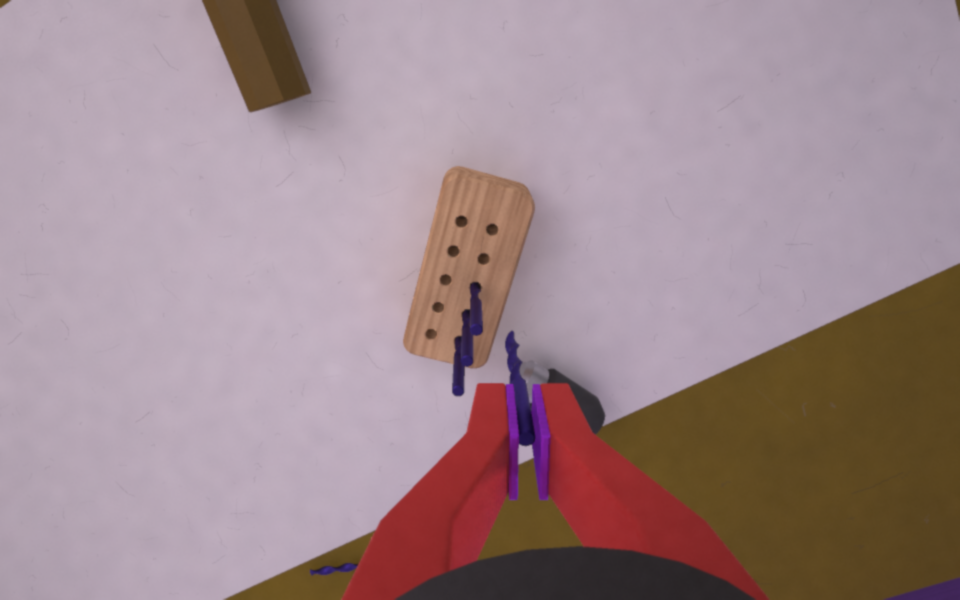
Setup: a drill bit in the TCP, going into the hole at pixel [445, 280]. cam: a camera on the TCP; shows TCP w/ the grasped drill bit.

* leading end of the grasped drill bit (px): [511, 336]
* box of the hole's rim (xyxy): [439, 274, 451, 285]
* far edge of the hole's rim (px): [446, 285]
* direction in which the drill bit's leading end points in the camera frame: [-0.01, -0.38, 0.93]
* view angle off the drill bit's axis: 25°
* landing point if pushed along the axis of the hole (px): [502, 275]
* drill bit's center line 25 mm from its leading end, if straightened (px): [516, 372]
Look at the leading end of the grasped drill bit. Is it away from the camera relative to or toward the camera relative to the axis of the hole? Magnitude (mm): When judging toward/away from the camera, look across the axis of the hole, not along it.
toward, 2 mm
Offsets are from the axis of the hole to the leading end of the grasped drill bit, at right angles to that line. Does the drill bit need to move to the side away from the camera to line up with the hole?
Yes
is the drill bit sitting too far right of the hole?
yes
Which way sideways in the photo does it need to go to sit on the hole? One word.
left
